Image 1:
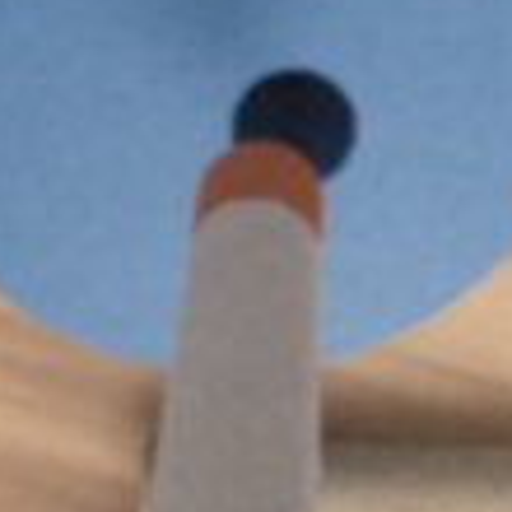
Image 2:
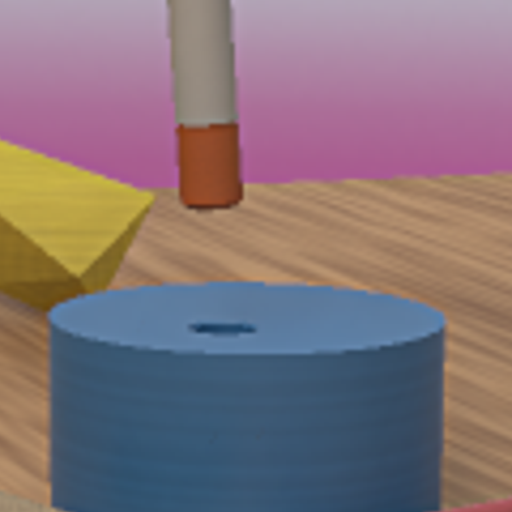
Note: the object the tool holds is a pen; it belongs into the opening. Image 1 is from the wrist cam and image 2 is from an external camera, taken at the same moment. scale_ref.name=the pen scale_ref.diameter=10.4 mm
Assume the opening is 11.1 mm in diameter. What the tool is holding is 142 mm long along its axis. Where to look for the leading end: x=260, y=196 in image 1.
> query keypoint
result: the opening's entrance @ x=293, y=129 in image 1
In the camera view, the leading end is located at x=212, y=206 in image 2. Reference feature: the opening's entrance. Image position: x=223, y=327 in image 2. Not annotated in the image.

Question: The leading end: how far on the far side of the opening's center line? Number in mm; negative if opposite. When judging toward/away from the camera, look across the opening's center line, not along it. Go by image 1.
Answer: 0
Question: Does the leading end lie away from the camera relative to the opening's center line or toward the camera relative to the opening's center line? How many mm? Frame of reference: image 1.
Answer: 0 mm
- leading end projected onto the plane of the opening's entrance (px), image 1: x=258, y=129
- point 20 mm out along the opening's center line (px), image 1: x=298, y=197
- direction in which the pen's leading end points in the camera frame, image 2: [0.05, 0.96, 0.27]
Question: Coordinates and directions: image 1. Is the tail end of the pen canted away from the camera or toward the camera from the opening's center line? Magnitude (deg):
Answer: away, 2.9 degrees
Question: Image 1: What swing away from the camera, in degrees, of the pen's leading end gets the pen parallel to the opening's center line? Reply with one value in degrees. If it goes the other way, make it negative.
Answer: 2.9
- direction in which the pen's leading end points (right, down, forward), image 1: [0.07, -0.37, 0.93]
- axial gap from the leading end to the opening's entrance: 20 mm
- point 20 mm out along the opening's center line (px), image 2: x=224, y=208
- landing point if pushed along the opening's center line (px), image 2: x=211, y=324
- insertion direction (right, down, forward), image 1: [0.03, -0.32, 0.95]
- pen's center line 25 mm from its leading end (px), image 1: x=249, y=318
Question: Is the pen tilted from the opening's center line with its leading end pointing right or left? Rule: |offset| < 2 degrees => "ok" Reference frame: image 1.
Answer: right
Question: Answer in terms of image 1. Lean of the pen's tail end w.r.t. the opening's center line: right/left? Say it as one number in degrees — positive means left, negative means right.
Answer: 2.5
